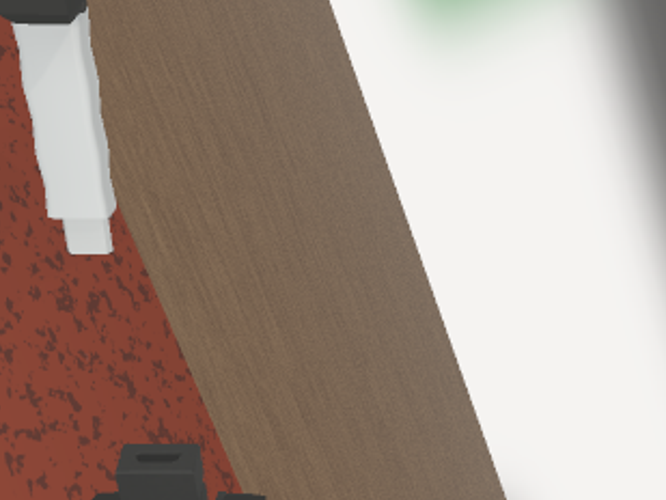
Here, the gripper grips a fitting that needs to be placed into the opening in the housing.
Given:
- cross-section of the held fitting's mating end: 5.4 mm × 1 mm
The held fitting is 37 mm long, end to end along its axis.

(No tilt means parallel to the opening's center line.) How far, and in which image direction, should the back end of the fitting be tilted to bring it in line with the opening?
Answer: 2.6° to the left
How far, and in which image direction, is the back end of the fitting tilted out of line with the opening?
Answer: 2.6° to the right
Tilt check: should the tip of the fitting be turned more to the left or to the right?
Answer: right
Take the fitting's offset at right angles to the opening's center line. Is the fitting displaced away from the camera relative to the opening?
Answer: Yes
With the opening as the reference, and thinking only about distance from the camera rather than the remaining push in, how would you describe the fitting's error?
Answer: Further from the camera than the target
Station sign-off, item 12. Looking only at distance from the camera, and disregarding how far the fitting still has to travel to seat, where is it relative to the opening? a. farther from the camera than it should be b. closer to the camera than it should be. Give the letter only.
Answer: a
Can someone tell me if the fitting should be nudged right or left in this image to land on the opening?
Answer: It should be nudged right.
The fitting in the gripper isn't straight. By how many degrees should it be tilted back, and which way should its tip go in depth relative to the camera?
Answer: 7.4°, tip away from the camera
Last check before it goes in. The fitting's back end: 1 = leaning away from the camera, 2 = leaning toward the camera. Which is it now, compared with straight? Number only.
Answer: 1
